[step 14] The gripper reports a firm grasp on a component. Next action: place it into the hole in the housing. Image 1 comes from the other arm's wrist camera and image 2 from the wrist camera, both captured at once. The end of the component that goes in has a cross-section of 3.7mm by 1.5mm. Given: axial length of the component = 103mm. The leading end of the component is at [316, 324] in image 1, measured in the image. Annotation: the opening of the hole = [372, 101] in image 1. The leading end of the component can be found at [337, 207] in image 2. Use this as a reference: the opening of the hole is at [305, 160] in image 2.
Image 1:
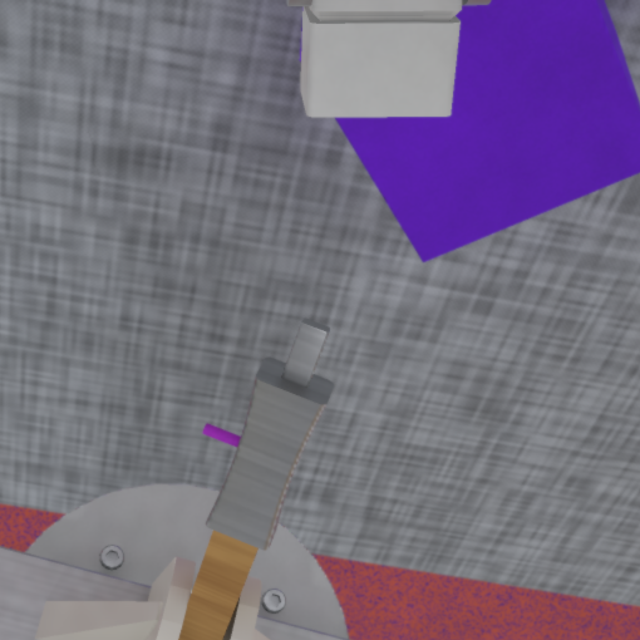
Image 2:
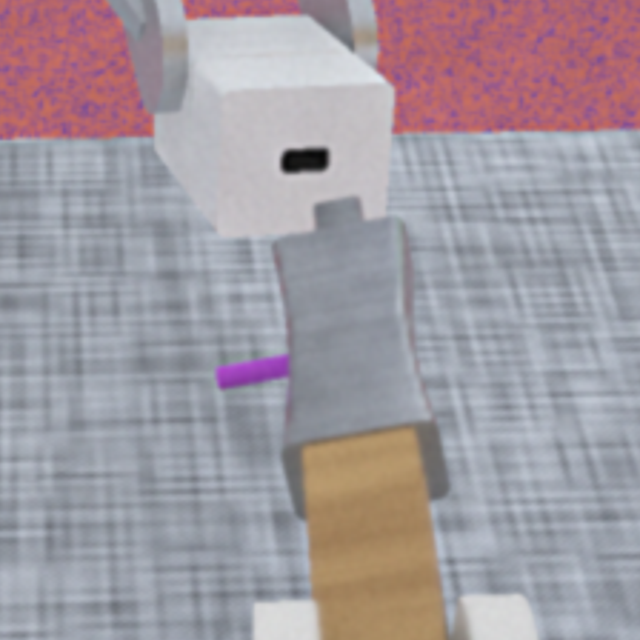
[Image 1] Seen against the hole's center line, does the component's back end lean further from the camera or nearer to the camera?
Further
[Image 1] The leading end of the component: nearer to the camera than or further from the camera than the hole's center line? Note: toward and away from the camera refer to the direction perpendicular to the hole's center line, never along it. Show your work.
Image 1: leading end at [316, 324], hole at [372, 101]
Image 2: leading end at [337, 207], hole at [305, 160]
Let g be the gap along the axis, d the offset away from image 1's camera, and s the offset to the right in image 1
s ≈ -5.2 mm
In image 1 it looks 26.5 mm out along the axis: 0.97 g - 0.23 d = 26.5
In image 2 it looks 4.3 mm out along the axis: 0.44 g + 0.71 d + 0.55 s = 4.3
Solving: g = 25.9 mm, d = -6.0 mm
Answer: Nearer
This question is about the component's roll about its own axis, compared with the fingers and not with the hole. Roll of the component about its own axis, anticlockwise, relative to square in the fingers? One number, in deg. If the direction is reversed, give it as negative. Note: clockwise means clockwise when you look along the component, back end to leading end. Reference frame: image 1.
+10
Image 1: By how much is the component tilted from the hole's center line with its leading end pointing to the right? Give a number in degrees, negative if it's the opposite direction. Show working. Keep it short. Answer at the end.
Leading end at [316, 324]
50 mm back along its center line: [216, 593]
If it were straight, that would be at [302, 633]
The difference has a component of 89.6 px to the left
At about 6.64 px/mm, that's 89.6 / 6.64 = 13.5 mm
Its back end leans asin(13.5 / 50) = 16° that way, so its leading end points to the right
Answer: +16
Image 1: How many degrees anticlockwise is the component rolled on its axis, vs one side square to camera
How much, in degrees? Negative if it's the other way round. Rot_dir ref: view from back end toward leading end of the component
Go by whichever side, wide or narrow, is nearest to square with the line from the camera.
+2
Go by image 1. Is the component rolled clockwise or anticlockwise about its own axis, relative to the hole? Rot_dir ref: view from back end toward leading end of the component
Anticlockwise
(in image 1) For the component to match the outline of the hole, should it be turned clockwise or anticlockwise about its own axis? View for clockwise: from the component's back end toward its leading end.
Clockwise
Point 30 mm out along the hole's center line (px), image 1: [357, 337]
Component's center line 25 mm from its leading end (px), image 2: [356, 381]
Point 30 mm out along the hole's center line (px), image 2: [423, 284]
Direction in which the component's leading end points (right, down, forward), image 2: [0.02, -0.52, 0.86]
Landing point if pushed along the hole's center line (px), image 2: [244, 108]
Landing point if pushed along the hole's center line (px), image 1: [325, 113]
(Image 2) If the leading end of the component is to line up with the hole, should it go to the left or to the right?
Right
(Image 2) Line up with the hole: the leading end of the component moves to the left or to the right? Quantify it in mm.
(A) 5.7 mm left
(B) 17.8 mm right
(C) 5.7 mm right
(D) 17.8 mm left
C
